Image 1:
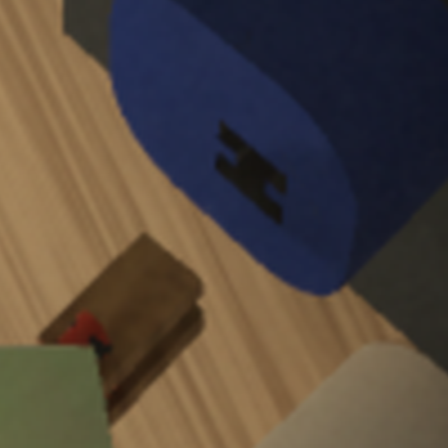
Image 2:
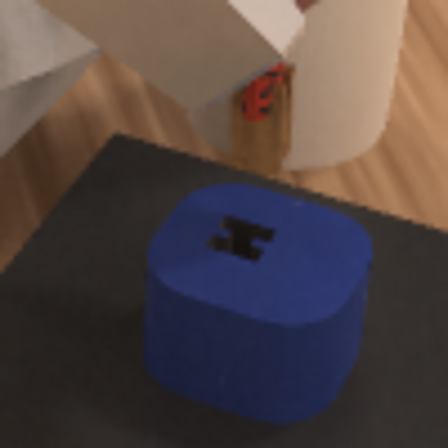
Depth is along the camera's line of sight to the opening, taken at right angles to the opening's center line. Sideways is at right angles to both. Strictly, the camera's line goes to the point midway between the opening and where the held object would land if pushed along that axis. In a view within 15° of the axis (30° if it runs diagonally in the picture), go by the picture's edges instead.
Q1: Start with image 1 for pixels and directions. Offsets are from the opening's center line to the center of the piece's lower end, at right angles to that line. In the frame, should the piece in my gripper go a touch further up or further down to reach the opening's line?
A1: up
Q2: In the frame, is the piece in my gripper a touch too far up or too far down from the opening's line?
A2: down
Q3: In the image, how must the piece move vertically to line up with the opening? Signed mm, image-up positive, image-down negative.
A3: +1.8 mm
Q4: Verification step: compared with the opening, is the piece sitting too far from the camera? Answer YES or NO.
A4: YES
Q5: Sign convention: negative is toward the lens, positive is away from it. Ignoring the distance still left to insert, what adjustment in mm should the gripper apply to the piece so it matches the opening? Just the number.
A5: -4.3
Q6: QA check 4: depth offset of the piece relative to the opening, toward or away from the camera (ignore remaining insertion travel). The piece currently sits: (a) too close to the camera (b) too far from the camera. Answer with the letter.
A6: b
